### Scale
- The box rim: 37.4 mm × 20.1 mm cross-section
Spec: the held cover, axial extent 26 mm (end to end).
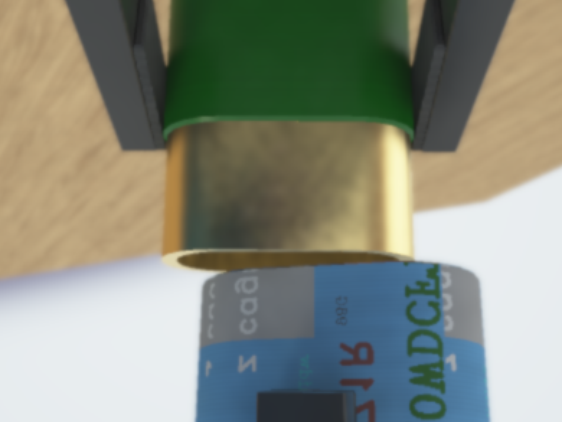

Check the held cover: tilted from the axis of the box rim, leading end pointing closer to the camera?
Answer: No
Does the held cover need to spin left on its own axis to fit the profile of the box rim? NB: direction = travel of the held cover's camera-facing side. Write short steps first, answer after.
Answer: Across its leading end, its midline runs from [208, 291] to [479, 278]
Matched to the box rim, that would run from [200, 283] to [477, 287]
So it's rolled about 14° left
Final answer: No
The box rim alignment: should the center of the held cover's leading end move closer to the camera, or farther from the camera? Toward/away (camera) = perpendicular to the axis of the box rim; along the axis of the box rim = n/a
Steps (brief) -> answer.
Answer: Leading end at [338, 285], box rim at [287, 262]
Gap along the axis ≈ 2.5 mm
Pushed straight on, it lands at [338, 269]
Its miss has a component of 6.4 px farther from the camera
Scale that way ≈ 1.14 px/mm
Offset = 6.4 / 1.14 = 5.6 mm
Final answer: Closer
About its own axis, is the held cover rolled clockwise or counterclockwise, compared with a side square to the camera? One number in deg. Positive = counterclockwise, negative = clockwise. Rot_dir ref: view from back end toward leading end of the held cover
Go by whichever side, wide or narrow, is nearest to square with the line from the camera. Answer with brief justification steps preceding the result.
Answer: Across its leading end, its midline runs from [208, 291] to [479, 278]
Square to the camera, that would run from [201, 285] to [478, 285]
So it's rolled about 11° counterclockwise
Final answer: +11
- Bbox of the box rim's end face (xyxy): [161, 249, 414, 274]
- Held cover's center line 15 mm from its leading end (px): [339, 385]
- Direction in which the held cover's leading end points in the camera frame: [0.02, -0.92, 0.39]
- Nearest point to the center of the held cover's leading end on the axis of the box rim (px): [287, 279]
